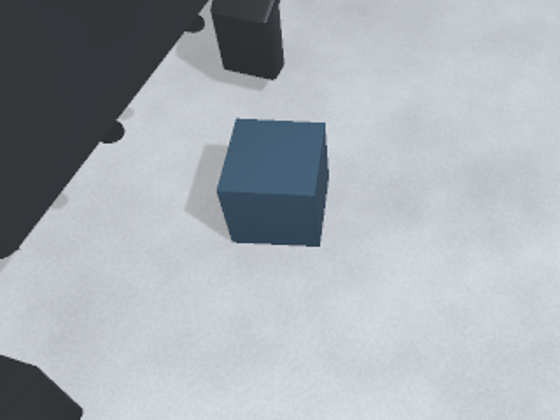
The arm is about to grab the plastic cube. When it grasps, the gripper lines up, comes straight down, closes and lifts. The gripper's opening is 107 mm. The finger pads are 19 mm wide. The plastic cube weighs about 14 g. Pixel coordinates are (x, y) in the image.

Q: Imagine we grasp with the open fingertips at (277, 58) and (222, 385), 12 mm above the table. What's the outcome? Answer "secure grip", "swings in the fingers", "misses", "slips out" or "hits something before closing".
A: secure grip
